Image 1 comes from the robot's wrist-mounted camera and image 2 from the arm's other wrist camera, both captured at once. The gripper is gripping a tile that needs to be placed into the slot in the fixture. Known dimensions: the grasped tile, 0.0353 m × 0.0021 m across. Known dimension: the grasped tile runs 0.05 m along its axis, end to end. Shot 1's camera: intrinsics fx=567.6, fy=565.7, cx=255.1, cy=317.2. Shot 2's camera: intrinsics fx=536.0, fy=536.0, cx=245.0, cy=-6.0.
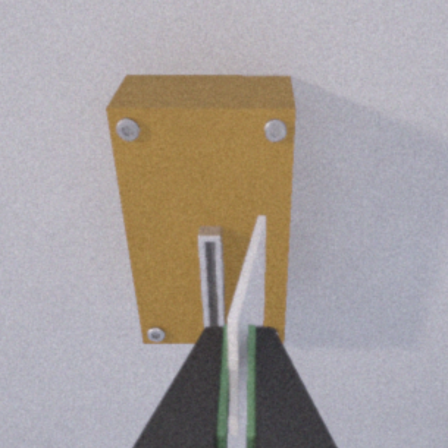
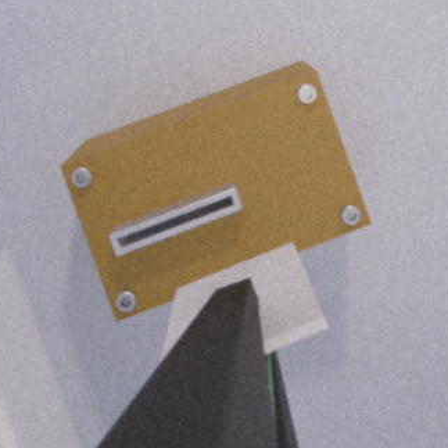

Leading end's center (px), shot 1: (261, 269)
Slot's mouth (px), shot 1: (212, 290)
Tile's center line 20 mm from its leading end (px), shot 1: (251, 307)
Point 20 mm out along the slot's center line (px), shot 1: (208, 330)
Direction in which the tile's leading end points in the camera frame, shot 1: [0.13, -0.58, 0.80]
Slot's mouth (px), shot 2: (175, 222)
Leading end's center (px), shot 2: (236, 268)
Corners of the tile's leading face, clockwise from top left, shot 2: (176, 288), (292, 241), (295, 248), (179, 296)
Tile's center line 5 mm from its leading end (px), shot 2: (237, 274)
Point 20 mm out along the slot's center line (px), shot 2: (168, 254)
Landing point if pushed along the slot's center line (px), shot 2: (236, 255)
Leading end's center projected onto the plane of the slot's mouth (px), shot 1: (261, 255)
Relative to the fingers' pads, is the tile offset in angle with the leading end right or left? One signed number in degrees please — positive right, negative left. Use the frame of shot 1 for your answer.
8
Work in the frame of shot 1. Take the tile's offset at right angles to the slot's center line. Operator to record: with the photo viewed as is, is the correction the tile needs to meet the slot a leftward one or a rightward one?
Leftward
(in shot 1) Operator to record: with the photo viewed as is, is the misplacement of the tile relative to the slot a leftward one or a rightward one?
Rightward
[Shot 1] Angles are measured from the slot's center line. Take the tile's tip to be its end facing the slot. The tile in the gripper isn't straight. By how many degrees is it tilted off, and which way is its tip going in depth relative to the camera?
2°, tip away from the camera
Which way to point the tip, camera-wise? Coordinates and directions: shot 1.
Toward the camera.
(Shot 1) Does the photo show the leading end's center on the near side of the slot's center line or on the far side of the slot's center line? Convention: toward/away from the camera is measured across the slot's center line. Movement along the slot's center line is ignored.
Near side
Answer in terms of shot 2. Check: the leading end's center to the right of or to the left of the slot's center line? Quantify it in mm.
Right, 18.8 mm
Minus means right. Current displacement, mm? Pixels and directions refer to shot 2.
-18.8 mm
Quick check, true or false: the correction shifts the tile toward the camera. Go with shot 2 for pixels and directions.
True
